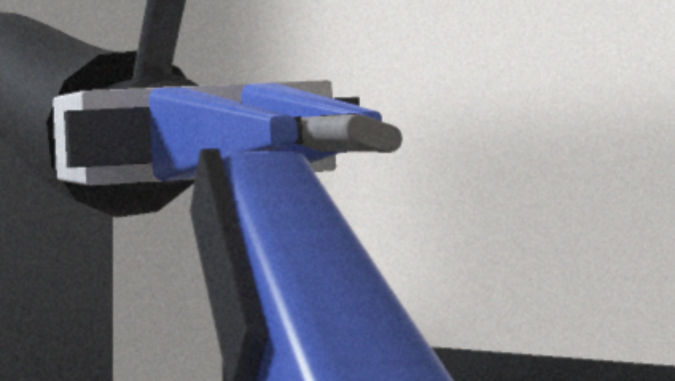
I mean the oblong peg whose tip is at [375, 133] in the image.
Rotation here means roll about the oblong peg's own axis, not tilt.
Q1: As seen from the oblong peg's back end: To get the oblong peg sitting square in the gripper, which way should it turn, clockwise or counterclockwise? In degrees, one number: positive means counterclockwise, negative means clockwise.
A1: -20
